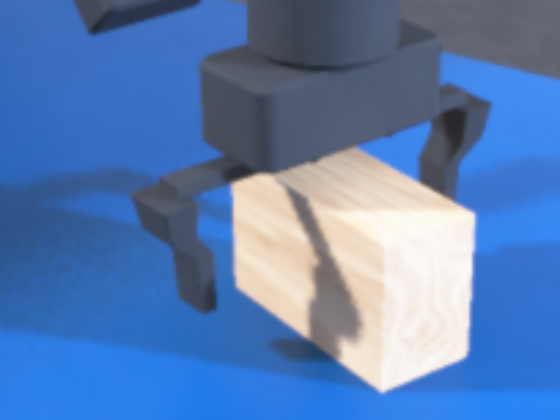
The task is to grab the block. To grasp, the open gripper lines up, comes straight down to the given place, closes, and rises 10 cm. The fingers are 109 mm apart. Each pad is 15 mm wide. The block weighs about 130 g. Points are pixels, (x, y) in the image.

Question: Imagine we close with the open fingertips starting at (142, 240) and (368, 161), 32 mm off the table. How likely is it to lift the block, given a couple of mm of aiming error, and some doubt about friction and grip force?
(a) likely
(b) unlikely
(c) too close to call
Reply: c
